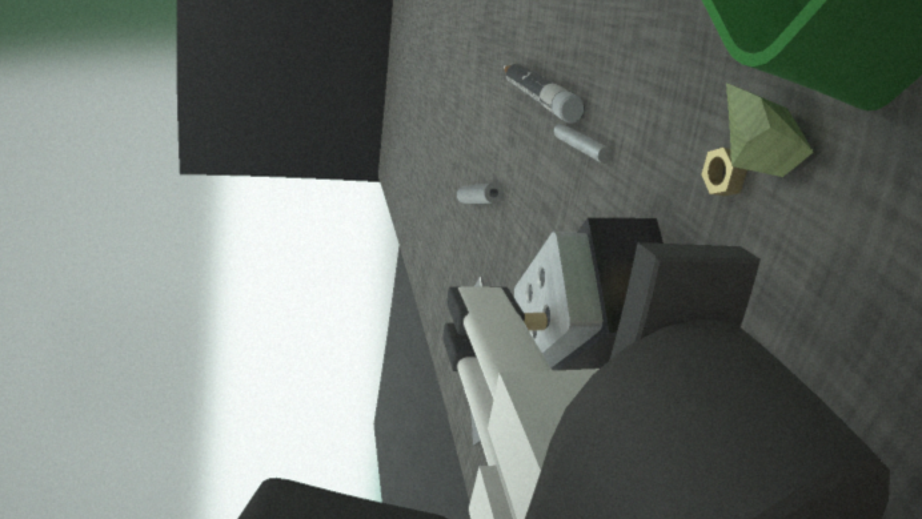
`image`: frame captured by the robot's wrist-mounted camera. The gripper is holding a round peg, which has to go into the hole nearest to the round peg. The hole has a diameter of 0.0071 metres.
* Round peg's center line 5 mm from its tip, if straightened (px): (531, 321)

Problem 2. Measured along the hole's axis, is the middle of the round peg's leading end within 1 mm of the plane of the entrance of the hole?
Yes
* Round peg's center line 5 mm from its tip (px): (532, 321)
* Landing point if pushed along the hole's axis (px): (545, 321)
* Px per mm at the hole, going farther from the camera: 1.0
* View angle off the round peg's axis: 68 degrees
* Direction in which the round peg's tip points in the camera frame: [1.00, 0.02, -0.03]
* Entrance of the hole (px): (546, 316)

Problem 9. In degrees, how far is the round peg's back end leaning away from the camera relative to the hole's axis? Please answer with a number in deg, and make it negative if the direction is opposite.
-1
